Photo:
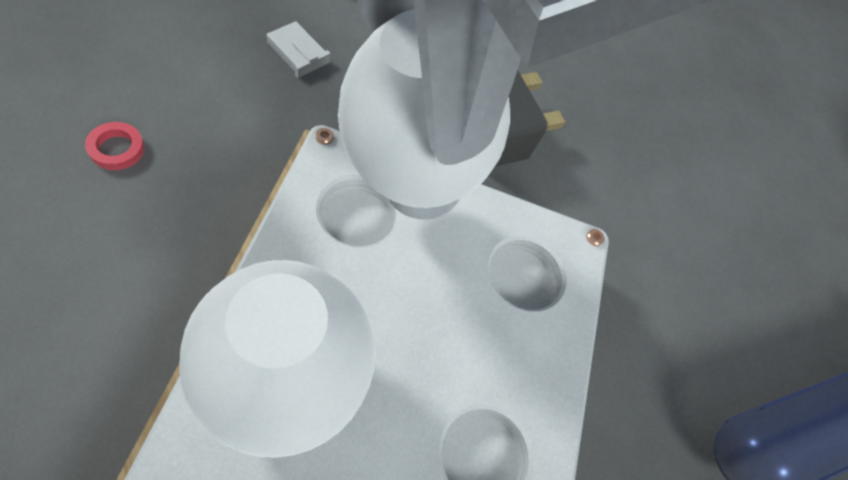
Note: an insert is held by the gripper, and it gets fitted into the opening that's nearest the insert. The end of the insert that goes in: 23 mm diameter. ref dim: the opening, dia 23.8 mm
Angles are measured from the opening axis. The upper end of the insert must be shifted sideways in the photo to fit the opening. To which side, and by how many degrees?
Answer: Right, 10°

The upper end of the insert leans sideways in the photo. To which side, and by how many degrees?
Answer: Left, 10°

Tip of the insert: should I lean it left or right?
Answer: Left.

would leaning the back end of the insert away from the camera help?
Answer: yes

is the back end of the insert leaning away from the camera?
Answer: no

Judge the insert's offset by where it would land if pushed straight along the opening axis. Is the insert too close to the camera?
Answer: No.

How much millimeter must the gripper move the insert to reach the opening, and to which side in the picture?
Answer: 16.9 mm to the left

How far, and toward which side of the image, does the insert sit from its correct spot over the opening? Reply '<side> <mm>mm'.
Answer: right 16.9mm

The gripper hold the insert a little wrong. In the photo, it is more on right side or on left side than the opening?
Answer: Right side
